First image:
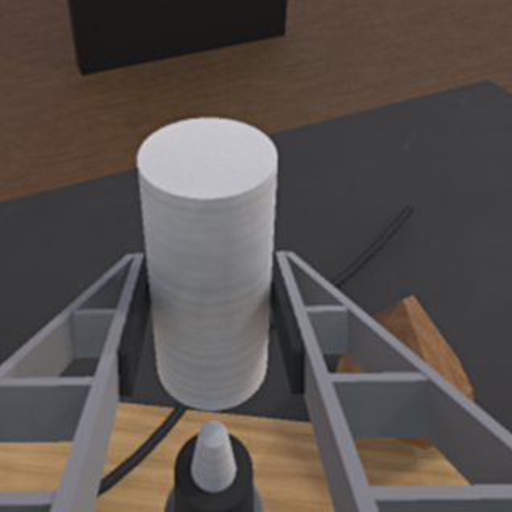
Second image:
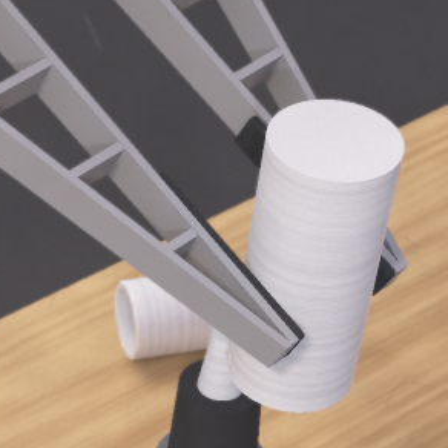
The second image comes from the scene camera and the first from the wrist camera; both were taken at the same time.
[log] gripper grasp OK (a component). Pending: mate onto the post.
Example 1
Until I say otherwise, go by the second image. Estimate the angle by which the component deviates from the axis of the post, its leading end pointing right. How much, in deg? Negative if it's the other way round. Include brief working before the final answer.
Leading end at [290, 370]
30 mm back along its center line: [318, 223]
If it were straight, that would be at [312, 220]
The difference has a component of 6.6 px right
At about 6.83 px/mm, that's 6.6 / 6.83 = 1.0 mm
Its back end leans asin(1.0 / 30) = 2° that way, so its leading end points left
=> -2

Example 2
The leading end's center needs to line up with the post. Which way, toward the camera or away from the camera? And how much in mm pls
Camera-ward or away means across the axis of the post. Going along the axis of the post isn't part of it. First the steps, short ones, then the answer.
The second image: leading end at [290, 370], post at [226, 333]
The first image: leading end at [211, 361], post at [213, 433]
Let g be the gap along the axis, d the offset away from the second image's camera, and s the offset to the right in the second image
s ≈ 10.7 mm
In the second image it looks -4.7 mm out along the axis: 0.76 g + 0.65 d - 0.01 s = -4.7
In the first image it looks 11.7 mm out along the axis: 0.49 g - 0.51 d + 0.71 s = 11.7
Solving: g = 0.5 mm, d = -7.6 mm
=> 7.6 mm away

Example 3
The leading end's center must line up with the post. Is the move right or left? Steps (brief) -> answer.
Leading end at [290, 370], post at [226, 333]
Gap along the axis ≈ 0.5 mm
Pushed straight on, it lands at [289, 373]
Its miss has a component of 67.8 px right
Scale that way ≈ 6.34 px/mm
Offset = 67.8 / 6.34 = 10.7 mm
=> left

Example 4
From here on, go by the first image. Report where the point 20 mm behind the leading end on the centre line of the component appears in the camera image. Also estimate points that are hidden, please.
[210, 282]

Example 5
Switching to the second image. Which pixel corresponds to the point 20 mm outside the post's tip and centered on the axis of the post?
[238, 236]

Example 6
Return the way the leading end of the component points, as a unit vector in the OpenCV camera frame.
[0.00, 0.71, 0.70]

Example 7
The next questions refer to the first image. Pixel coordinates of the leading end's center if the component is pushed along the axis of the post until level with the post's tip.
[211, 362]

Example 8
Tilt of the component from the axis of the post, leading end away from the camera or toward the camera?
toward

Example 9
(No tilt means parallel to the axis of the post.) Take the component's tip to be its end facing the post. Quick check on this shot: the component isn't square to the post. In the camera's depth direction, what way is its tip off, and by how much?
Toward the camera, 2°
